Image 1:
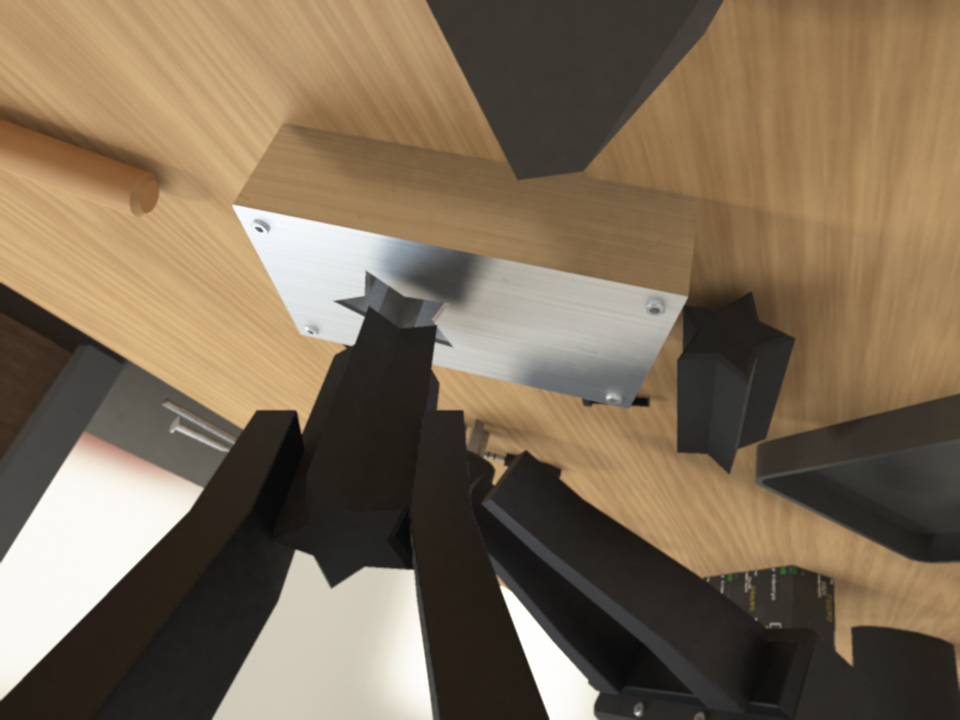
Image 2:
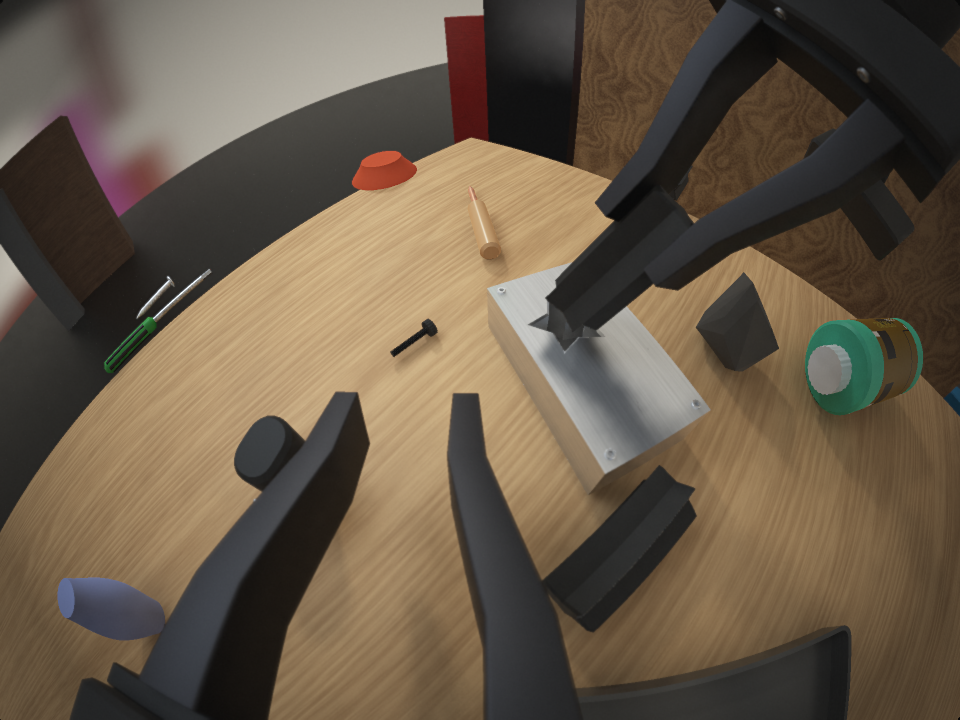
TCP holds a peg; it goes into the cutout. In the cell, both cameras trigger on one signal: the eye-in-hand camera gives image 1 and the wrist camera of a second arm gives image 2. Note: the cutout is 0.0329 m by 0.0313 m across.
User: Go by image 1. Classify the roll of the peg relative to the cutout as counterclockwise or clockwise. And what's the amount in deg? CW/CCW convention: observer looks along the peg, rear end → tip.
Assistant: Counterclockwise, 3°
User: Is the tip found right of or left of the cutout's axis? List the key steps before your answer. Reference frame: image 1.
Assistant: Tip at (392, 352), cutout at (397, 315)
Gap along the axis ≈ 10.7 mm
Pushed straight in, it lands at (405, 320)
Its miss has a component of 8.6 px right
Scale that way ≈ 3.65 px/mm
Offset = 8.6 / 3.65 = 2.4 mm
Final answer: Right
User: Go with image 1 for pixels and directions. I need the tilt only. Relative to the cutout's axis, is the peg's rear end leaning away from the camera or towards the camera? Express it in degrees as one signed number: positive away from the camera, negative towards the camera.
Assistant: -33
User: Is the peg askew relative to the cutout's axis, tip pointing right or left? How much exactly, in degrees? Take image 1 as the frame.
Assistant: Left, 3°
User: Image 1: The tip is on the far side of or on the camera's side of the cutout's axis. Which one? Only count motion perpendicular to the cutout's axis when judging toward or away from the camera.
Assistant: Far side
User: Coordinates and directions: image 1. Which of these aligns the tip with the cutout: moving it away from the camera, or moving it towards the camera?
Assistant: Towards
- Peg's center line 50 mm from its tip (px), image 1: (360, 482)
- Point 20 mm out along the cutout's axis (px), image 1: (373, 377)
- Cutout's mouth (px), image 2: (567, 321)
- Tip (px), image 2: (569, 309)
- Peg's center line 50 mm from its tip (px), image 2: (652, 233)
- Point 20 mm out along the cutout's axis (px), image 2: (573, 289)
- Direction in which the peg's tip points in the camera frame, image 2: [-0.51, 0.50, 0.70]
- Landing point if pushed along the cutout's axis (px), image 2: (566, 325)
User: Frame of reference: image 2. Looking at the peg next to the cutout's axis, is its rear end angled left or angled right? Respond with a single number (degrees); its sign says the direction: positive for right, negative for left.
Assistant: +31
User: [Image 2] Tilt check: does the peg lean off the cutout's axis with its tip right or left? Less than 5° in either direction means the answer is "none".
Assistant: Left
